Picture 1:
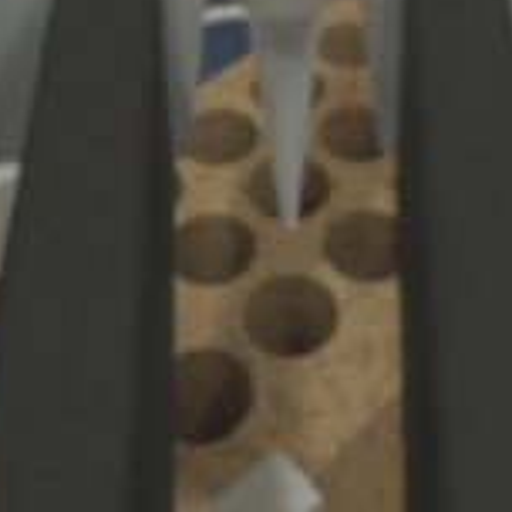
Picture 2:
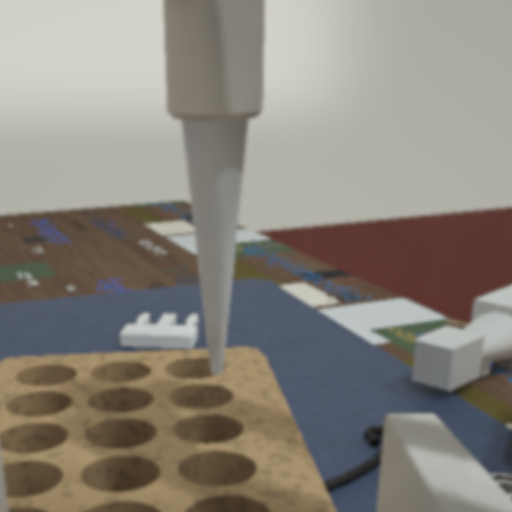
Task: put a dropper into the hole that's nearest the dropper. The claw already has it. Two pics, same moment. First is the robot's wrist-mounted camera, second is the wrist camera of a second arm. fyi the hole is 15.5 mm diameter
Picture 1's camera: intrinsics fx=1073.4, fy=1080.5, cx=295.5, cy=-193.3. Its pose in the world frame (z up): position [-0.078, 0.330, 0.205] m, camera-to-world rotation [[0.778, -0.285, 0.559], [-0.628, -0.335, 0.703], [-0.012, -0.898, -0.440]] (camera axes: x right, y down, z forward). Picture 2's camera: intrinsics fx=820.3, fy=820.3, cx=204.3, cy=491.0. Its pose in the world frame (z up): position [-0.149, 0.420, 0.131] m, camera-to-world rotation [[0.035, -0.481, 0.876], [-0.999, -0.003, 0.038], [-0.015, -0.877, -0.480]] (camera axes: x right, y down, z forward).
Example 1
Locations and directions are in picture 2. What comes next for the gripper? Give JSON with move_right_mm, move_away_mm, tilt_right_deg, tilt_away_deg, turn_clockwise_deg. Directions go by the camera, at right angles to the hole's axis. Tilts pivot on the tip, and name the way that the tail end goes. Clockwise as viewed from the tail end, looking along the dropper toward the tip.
{"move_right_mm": -0.1, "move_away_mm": 0.1, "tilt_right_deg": 0, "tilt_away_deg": 0, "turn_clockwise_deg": 0}
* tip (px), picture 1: [288, 224]
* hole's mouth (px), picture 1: [290, 314]
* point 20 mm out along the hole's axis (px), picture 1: [288, 221]
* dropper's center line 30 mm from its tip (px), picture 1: [285, 65]
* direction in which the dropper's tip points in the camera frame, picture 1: [0.01, 0.90, 0.44]
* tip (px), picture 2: [216, 372]
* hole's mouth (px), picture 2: [217, 467]
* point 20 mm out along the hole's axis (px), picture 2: [216, 370]
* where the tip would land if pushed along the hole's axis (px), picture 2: [217, 468]
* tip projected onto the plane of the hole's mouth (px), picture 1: [290, 314]
